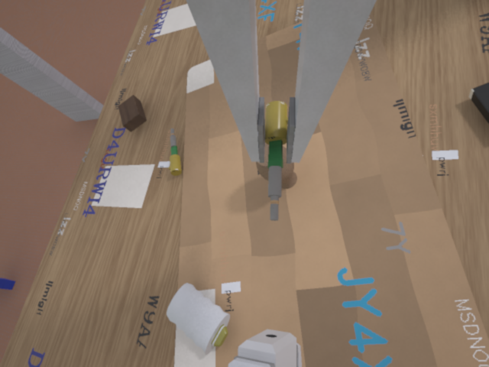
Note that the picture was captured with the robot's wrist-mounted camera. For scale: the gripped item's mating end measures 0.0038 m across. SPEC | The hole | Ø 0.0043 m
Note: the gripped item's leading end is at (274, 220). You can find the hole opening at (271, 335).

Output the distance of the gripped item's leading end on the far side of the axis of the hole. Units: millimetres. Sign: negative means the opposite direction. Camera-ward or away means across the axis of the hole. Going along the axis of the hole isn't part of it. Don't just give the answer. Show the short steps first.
Tip at (274, 220), hole at (271, 335)
Gap along the axis ≈ 48.3 mm
Pushed straight in, it lands at (271, 334)
Its miss has a component of 1.3 px farther from the camera
Scale that way ≈ 0.6 px/mm
Offset = 1.3 / 0.6 = 2.2 mm
Answer: 2.2

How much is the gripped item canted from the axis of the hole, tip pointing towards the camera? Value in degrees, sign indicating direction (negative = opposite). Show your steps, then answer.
Tip at (274, 220)
50 mm back along its center line: (276, 121)
If it were straight, that would be at (276, 118)
The difference has a component of 3.5 px farther from the camera
At about 0.85 px/mm, that's 3.5 / 0.85 = 4.1 mm
Its back end leans asin(4.1 / 50) = 5° that way, so its tip points closer to the camera
Answer: 5

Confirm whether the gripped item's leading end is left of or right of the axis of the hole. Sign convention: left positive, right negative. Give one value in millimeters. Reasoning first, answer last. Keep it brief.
Tip at (274, 220), hole at (271, 335)
Gap along the axis ≈ 48.3 mm
Pushed straight in, it lands at (271, 334)
Its miss has a component of 0.1 px left
Scale that way ≈ 2.4 px/mm
Offset = 0.1 / 2.4 = 0.0 mm
Answer: 0.0
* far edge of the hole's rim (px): (271, 334)
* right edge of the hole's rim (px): (276, 336)
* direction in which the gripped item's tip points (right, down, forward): [-0.05, 0.95, -0.30]
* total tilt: 5 degrees
